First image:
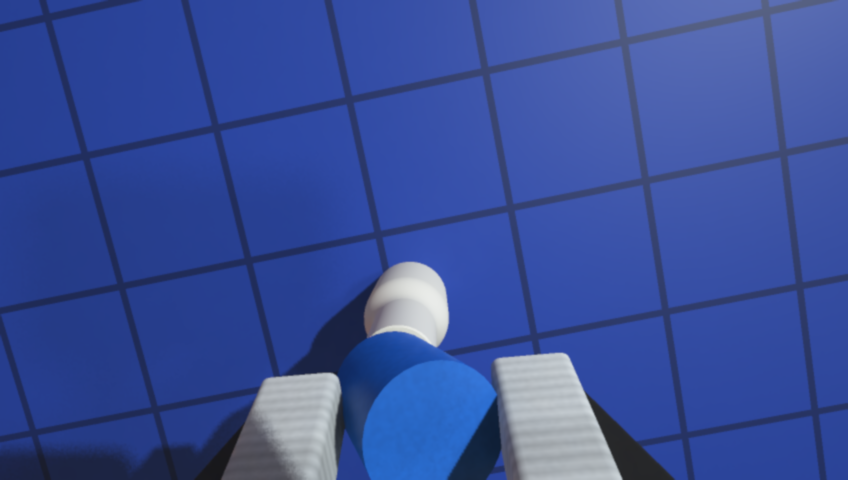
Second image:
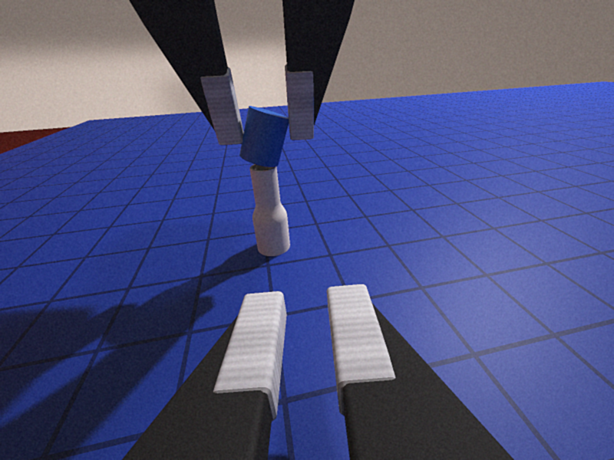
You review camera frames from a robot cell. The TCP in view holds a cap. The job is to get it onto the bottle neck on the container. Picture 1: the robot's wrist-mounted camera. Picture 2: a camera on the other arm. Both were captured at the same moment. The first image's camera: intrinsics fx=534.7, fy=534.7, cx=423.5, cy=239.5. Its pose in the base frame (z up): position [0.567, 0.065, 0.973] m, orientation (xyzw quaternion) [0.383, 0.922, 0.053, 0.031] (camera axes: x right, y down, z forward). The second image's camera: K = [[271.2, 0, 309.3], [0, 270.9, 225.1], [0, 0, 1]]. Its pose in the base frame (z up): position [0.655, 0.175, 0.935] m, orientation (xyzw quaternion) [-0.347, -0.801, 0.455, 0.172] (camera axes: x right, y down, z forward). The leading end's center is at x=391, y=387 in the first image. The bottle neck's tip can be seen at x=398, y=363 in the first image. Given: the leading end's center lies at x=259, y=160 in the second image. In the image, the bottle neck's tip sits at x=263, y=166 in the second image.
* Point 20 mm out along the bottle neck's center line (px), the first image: x=386, y=426
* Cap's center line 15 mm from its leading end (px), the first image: x=424, y=422
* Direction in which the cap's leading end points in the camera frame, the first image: [-0.31, 0.00, 0.95]
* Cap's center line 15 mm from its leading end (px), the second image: x=267, y=123
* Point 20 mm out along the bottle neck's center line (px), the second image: x=256, y=117
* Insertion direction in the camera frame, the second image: [0.04, 0.85, 0.53]
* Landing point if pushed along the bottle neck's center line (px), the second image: x=260, y=168
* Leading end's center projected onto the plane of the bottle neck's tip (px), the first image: x=392, y=378
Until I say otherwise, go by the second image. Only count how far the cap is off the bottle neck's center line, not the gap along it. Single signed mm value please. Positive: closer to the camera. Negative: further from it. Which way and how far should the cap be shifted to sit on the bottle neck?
-2
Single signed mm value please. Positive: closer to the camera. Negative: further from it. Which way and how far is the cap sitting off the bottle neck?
2
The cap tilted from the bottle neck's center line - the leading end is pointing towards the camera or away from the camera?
Towards
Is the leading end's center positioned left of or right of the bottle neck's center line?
Left
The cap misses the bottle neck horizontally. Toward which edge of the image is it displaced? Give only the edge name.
left
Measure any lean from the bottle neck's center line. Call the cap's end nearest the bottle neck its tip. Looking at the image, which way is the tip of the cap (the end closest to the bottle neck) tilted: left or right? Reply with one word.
left
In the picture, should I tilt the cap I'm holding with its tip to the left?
No
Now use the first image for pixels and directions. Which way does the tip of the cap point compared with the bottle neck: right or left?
Left
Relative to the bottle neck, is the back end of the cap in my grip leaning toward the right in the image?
Yes
